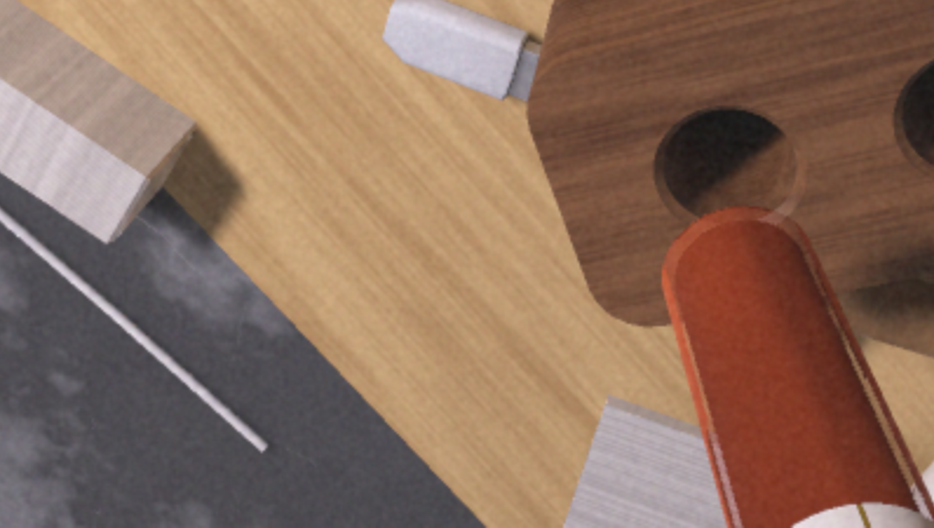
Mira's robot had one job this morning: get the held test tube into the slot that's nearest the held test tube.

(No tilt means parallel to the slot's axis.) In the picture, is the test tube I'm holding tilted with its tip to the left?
Yes

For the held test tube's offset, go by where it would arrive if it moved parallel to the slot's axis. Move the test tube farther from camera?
Yes

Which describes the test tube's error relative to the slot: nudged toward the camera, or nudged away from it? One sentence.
It's nudged toward the camera.
